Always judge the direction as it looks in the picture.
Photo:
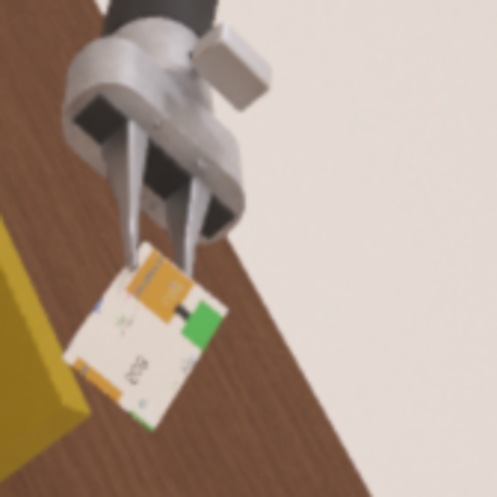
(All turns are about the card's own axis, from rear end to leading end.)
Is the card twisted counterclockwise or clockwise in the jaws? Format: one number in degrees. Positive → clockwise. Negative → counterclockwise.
-13

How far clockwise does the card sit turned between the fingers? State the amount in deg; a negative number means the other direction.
-13

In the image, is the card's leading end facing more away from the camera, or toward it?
Toward
